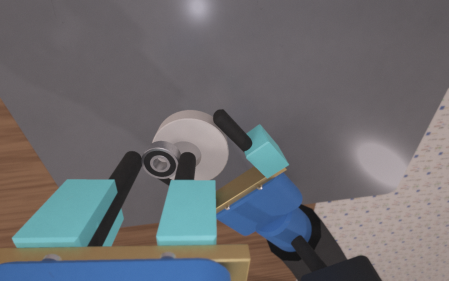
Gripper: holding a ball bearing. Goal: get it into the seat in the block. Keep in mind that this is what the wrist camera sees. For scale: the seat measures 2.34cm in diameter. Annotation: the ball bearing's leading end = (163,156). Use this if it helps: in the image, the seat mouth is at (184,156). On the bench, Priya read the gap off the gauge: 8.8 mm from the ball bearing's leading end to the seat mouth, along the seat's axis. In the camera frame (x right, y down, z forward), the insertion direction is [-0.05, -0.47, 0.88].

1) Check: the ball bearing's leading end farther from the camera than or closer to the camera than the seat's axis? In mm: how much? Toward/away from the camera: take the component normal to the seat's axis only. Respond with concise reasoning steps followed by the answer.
Leading end at (163,156), seat at (184,156)
Gap along the axis ≈ 8.8 mm
Pushed straight in, it lands at (166,149)
Its miss has a component of 2.0 px closer to the camera
Scale that way ≈ 1.24 px/mm
Offset = 2.0 / 1.24 = 1.6 mm
Answer: closer, 1.6 mm

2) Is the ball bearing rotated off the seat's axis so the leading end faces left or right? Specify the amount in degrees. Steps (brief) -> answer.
Leading end at (163,156)
10 mm back along its center line: (159,165)
If it were straight, that would be at (160,165)
The difference has a component of 1.0 px left
At about 1.73 px/mm, that's 1.0 / 1.73 = 0.6 mm
Its back end leans asin(0.6 / 10) = 3° that way, so its leading end points right
Answer: right, 3 degrees

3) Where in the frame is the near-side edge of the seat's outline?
(188,142)

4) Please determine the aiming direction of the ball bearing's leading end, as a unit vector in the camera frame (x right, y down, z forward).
[0.01, -0.47, 0.88]

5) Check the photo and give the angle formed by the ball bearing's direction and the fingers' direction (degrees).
3 degrees

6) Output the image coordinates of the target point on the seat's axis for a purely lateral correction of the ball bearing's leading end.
(182,163)
